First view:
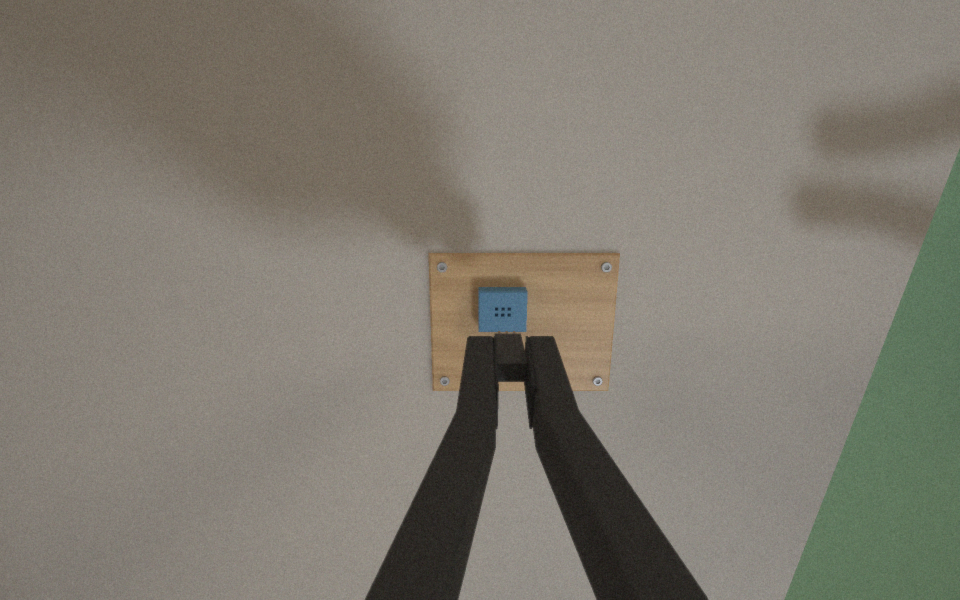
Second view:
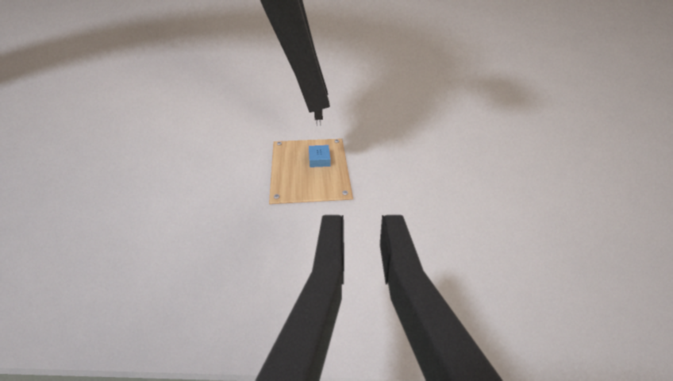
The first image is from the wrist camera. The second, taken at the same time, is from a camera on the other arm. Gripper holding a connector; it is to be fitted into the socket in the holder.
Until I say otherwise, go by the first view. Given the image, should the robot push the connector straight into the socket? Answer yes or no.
Yes. It's lined up and straight, so push it straight in.
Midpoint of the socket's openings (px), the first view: [502, 312]
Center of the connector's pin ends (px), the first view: [506, 335]
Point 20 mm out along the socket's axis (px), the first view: [505, 329]
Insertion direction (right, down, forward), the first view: [0.00, -0.28, 0.96]
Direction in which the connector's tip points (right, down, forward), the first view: [0.00, -0.28, 0.96]
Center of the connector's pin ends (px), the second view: [318, 123]
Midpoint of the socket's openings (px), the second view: [319, 151]
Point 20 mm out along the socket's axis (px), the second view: [318, 131]
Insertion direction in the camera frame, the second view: [-0.02, 0.73, 0.68]
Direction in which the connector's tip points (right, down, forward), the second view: [-0.02, 0.73, 0.68]
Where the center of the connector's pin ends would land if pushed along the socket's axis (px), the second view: [319, 151]
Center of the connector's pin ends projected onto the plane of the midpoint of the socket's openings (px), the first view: [502, 312]
